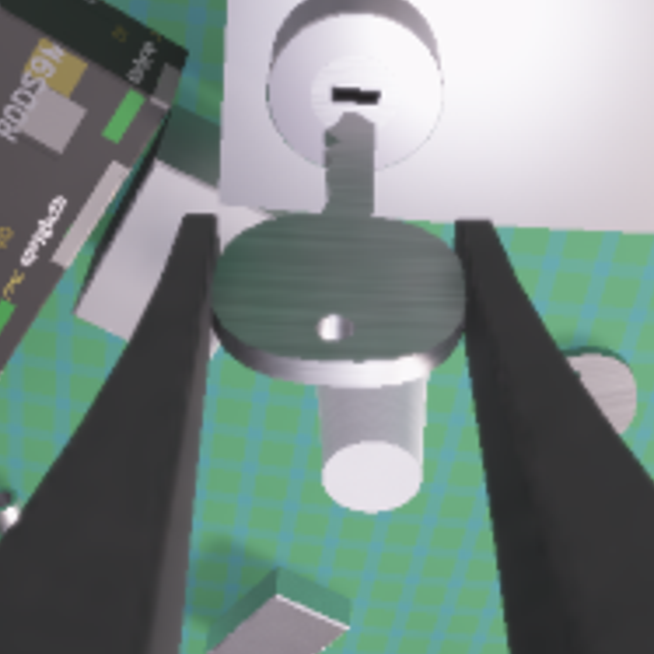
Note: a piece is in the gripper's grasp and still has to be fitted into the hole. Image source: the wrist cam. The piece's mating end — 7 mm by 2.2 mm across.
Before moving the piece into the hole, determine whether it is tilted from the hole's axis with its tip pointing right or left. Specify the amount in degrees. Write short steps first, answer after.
Tip at [350, 119]
50 mm back along its center line: [335, 346]
If it were straight, that would be at [346, 332]
The difference has a component of 11.6 px left
At about 9.68 px/mm, that's 11.6 / 9.68 = 1.2 mm
Its back end leans asin(1.2 / 50) = 1° that way, so its tip points right
=> 1° right
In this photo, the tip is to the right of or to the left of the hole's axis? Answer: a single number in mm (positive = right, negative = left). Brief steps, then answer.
Tip at [350, 119], hole at [355, 95]
Gap along the axis ≈ 7.5 mm
Pushed straight in, it lands at [351, 96]
Its miss has a component of 4.2 px left
Scale that way ≈ 6.86 px/mm
Offset = 4.2 / 6.86 = 0.6 mm
=> -0.6
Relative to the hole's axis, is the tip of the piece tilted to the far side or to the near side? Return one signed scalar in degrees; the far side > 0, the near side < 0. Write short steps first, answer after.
Tip at [350, 119]
50 mm back along its center line: [335, 346]
If it were straight, that would be at [346, 332]
The difference has a component of 14.1 px to the far side
At about 7.62 px/mm, that's 14.1 / 7.62 = 1.9 mm
Its back end leans asin(1.9 / 50) = 2° that way, so its tip points to the near side
=> -2
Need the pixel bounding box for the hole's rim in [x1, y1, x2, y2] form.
[329, 85, 381, 105]
